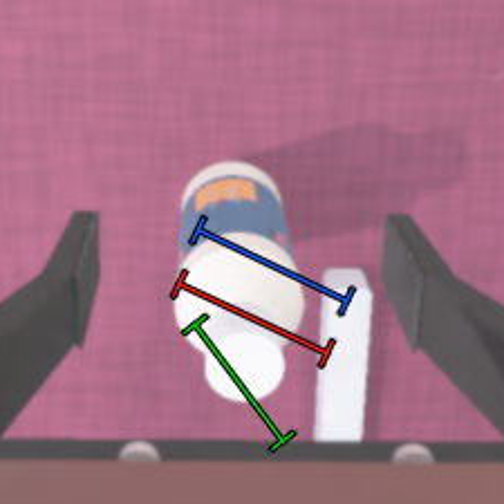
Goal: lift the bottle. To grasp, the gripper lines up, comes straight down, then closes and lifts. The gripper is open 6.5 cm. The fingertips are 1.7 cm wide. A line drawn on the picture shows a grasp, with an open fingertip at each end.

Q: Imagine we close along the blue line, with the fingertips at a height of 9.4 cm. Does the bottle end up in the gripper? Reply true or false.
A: false
